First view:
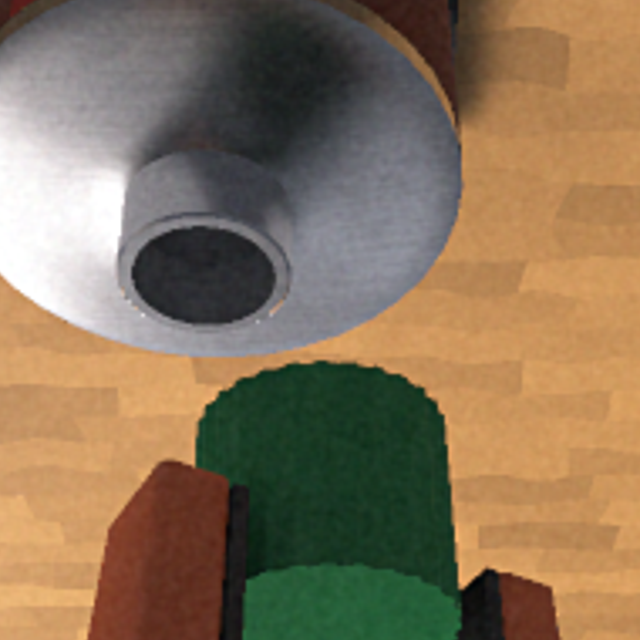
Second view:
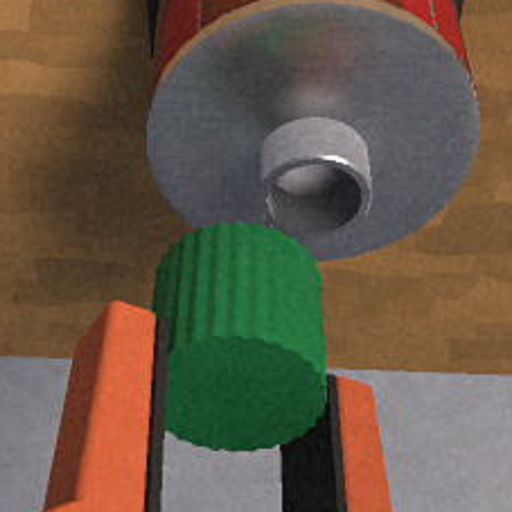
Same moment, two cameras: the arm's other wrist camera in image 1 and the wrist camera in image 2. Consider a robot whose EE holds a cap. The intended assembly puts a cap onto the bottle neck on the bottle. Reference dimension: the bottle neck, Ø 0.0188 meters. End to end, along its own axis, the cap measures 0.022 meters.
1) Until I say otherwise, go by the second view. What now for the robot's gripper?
Tilt the cap's rear end 3.4° farther from the camera, pivoting on its leading end. Move the cap 12 mm right and 2 mm farther from the camera. Then push it straight on.
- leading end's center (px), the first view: [321, 434]
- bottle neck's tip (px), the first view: [203, 277]
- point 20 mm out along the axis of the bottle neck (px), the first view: [196, 426]
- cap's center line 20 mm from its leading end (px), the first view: [326, 613]
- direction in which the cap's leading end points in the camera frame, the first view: [-0.03, -0.84, 0.54]
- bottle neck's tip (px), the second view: [314, 200]
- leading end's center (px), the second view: [238, 284]
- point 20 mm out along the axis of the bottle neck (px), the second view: [320, 291]
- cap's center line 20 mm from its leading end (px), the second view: [234, 388]
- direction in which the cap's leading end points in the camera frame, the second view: [0.03, -0.72, 0.69]
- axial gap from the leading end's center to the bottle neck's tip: 20 mm
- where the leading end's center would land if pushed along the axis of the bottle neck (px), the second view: [239, 192]
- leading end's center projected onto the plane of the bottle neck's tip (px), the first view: [319, 286]
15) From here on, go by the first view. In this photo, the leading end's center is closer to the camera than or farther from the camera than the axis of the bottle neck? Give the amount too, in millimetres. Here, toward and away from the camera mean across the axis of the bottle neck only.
farther, 1 mm
